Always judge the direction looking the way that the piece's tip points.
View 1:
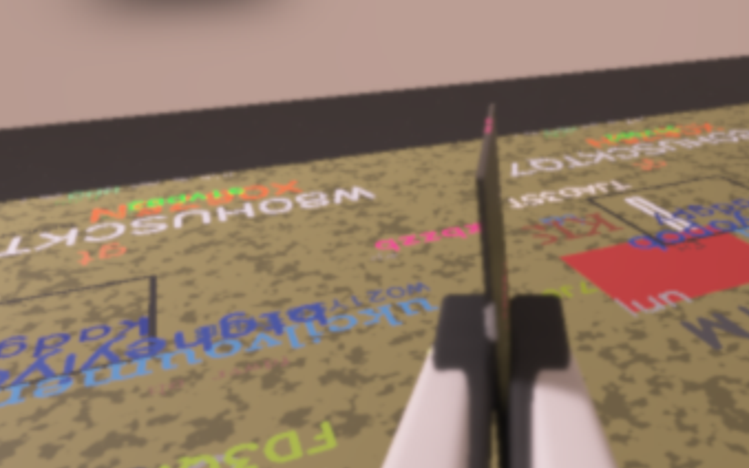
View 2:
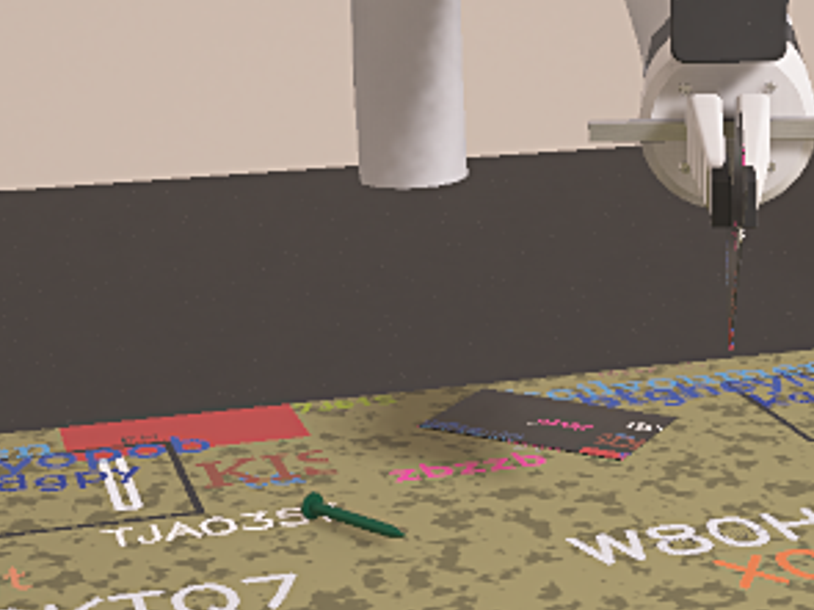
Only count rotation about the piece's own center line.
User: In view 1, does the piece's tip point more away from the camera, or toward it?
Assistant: away
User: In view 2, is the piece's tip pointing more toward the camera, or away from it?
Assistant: toward
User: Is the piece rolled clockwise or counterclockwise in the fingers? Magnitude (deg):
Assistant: counterclockwise, 5°
